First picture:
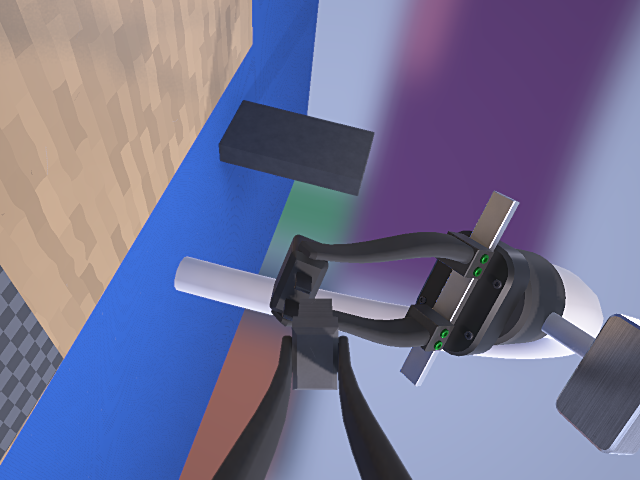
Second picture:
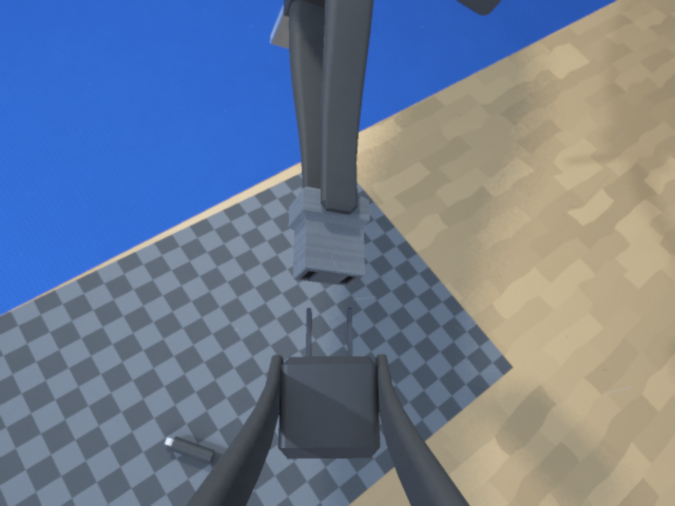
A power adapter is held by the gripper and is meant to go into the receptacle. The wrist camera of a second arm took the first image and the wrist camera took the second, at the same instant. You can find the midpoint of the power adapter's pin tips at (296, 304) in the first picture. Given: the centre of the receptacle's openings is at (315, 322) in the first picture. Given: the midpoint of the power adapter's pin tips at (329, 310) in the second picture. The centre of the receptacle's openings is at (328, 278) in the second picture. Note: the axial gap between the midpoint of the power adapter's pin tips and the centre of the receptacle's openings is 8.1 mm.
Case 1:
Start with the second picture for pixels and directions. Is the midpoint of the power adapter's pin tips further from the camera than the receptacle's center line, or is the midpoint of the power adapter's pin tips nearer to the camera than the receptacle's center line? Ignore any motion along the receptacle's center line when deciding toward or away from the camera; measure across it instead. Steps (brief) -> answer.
The second picture: tip at (329, 310), receptacle at (328, 278)
The first picture: tip at (296, 304), receptacle at (315, 322)
Let g be the gap along the axis, d the offset away from the second picture's camera, and s the offset to the right in the second picture
s ≈ 0.2 mm
In the second picture it looks 10.2 mm out along the axis: 0.95 g + 0.31 d = 10.2
In the first picture it looks -7.4 mm across the axis (right is positive): -0.93 d + 0.36 s = -7.4
Solving: g = 8.1 mm, d = 8.0 mm
Answer: Further
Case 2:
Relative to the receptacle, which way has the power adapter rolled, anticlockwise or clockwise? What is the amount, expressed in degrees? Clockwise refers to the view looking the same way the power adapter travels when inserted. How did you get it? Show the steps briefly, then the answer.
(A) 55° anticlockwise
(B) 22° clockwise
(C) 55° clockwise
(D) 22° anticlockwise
Across its tip, its midline runs from (307, 310) to (351, 310)
Matched to the receptacle, that would run from (308, 308) to (349, 312)
So it's rolled about 22° anticlockwise
Answer: D
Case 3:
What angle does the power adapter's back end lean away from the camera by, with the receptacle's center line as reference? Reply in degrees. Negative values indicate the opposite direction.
0
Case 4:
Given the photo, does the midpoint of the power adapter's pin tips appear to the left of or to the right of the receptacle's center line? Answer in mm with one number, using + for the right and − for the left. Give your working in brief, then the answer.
Tip at (329, 310), receptacle at (328, 278)
Gap along the axis ≈ 8.1 mm
Pushed straight in, it lands at (329, 285)
Its miss has a component of 0.7 px to the right
Scale that way ≈ 3.17 px/mm
Offset = 0.7 / 3.17 = 0.2 mm
Answer: 0.2
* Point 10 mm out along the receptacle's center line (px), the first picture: (315, 310)
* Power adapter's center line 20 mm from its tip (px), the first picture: (298, 284)
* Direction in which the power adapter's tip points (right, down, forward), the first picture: [0.01, 0.28, -0.96]
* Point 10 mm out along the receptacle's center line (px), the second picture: (328, 309)
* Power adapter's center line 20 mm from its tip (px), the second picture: (329, 374)
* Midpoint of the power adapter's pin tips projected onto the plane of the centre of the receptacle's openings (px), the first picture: (295, 314)
